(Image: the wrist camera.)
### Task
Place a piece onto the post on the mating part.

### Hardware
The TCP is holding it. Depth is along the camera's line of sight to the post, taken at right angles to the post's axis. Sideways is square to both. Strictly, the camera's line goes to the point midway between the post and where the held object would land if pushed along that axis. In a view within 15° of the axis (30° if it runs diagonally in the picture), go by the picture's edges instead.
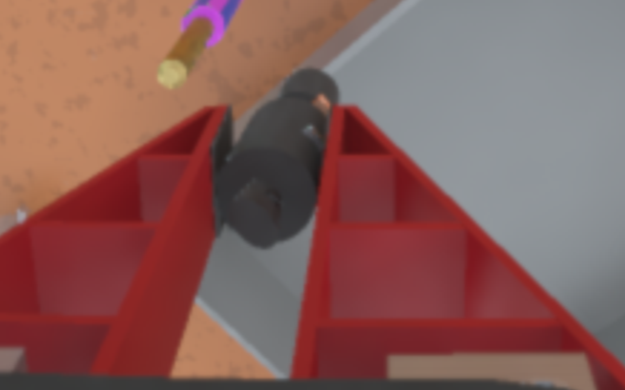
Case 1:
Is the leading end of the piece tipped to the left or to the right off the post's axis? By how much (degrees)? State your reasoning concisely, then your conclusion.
Leading end at [310, 95]
50 mm back along its center line: [263, 200]
If it were straight, that would be at [286, 203]
The difference has a component of 22.9 px to the left
At about 7.48 px/mm, that's 22.9 / 7.48 = 3.1 mm
Its rear end leans asin(3.1 / 50) = 4° that way, so its leading end points to the right
So: 4° right
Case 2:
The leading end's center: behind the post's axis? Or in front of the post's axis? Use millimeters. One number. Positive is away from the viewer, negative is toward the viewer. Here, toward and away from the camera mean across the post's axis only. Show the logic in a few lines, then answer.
Leading end at [310, 95], post at [170, 76]
Gap along the axis ≈ 15.5 mm
Pushed straight on, it lands at [316, 71]
Its miss has a component of 62.7 px toward the viewer
Scale that way ≈ 5.15 px/mm
Offset = 62.7 / 5.15 = 12.2 mm
So: -12.2
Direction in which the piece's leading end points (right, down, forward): [0.06, -0.33, 0.94]
